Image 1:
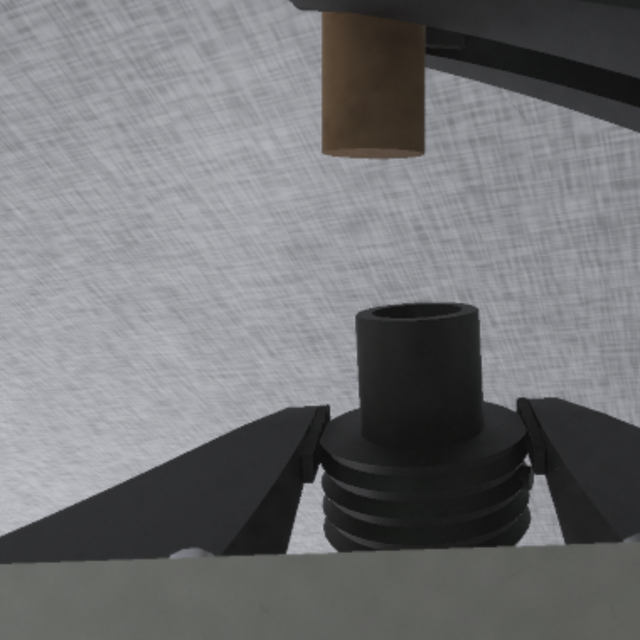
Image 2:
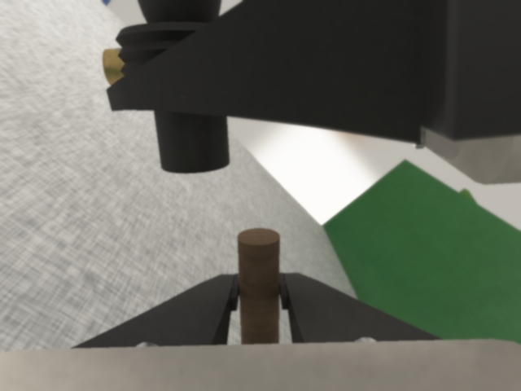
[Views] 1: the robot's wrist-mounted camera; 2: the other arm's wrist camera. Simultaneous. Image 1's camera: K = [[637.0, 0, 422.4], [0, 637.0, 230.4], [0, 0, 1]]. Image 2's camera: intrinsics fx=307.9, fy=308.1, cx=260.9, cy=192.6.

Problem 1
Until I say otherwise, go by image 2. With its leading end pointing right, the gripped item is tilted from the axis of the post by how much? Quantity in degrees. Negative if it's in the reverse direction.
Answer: 1

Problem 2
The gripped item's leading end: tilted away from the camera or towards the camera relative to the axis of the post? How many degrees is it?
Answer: Away, 3°

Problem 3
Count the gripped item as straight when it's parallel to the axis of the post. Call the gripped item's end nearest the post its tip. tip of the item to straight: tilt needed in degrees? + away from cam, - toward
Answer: -3°
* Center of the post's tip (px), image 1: [373, 154]
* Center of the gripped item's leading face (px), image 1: [417, 310]
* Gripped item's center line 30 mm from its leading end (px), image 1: [426, 494]
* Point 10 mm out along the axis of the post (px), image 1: [373, 228]
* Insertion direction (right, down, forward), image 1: [0.00, -1.00, -0.02]
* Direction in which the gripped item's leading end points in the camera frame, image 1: [-0.05, -1.00, -0.02]
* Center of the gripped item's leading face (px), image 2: [196, 165]
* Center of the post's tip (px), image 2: [258, 236]
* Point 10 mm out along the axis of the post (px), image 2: [258, 206]
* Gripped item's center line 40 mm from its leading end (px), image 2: [181, 12]
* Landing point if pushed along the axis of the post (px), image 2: [201, 238]
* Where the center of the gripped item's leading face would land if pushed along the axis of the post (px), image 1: [417, 165]

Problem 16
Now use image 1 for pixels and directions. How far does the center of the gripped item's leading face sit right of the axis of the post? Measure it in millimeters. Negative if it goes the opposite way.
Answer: 6.4

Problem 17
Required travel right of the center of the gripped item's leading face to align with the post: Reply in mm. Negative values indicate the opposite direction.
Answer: -6.4
